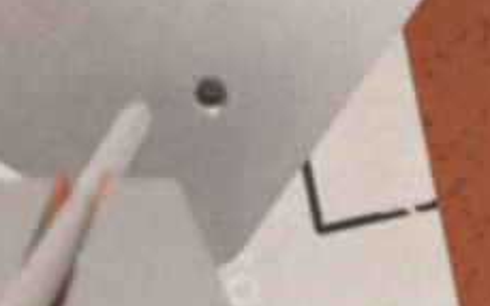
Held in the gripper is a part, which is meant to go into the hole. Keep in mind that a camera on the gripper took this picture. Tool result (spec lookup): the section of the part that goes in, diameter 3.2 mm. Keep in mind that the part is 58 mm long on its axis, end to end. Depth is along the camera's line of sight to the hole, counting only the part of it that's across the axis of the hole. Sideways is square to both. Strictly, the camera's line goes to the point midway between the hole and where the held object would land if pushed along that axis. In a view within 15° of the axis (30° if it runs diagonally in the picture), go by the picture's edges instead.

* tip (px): (144, 104)
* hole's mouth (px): (209, 95)
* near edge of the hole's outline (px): (215, 82)
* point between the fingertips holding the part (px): (92, 203)
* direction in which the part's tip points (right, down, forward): [0.00, -0.34, 0.94]
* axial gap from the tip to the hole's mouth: 8 mm
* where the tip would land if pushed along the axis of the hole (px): (156, 83)
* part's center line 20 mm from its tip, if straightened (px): (107, 166)

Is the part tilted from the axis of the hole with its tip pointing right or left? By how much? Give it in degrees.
0 deg

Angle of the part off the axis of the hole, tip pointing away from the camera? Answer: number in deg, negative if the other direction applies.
0

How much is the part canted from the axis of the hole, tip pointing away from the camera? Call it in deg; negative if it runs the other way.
0

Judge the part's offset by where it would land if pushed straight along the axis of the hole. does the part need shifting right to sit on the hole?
yes

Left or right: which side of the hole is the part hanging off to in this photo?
left
